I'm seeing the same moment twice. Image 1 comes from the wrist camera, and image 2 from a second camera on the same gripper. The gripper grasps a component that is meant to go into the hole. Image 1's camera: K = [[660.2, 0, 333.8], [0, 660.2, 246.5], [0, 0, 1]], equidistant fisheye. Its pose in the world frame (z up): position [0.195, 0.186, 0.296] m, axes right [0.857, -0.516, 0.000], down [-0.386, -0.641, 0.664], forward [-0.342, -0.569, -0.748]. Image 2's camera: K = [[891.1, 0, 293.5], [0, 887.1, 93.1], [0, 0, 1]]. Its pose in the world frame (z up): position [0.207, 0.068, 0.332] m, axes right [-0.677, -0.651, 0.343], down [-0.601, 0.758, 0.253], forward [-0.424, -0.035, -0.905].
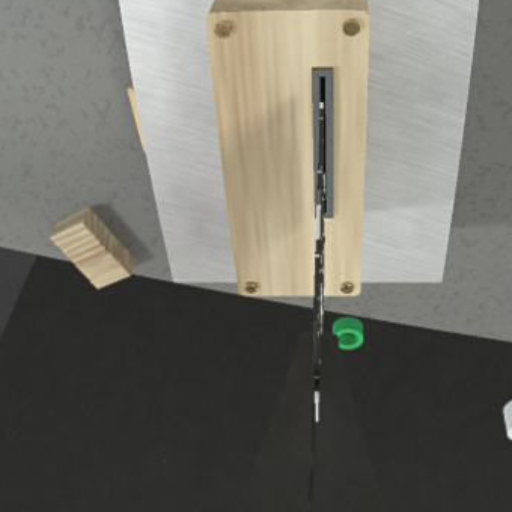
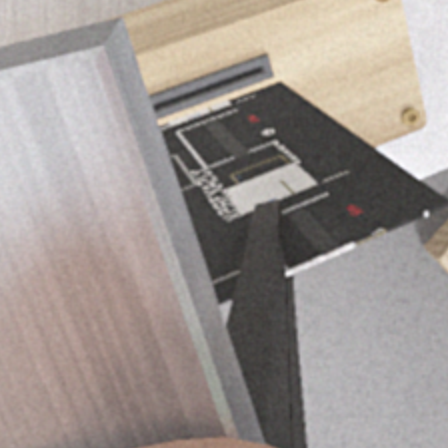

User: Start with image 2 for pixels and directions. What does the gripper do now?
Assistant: It's lined up and straight, so slide it straight in.
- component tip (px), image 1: (322, 176)
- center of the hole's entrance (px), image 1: (323, 150)
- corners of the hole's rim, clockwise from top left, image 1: (319, 79), (325, 79), (326, 212), (321, 212)
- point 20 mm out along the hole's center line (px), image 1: (322, 185)
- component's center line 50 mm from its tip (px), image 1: (320, 288)
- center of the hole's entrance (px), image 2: (167, 103)
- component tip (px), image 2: (181, 118)
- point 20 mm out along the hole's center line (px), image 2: (185, 125)
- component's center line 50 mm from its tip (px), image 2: (241, 188)
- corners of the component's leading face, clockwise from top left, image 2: (81, 153), (275, 82), (276, 85), (82, 156)
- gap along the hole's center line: 14.5 mm
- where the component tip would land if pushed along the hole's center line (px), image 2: (169, 103)
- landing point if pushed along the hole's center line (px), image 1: (323, 151)
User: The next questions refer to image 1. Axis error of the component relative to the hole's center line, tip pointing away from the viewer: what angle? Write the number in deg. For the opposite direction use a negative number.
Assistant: 0
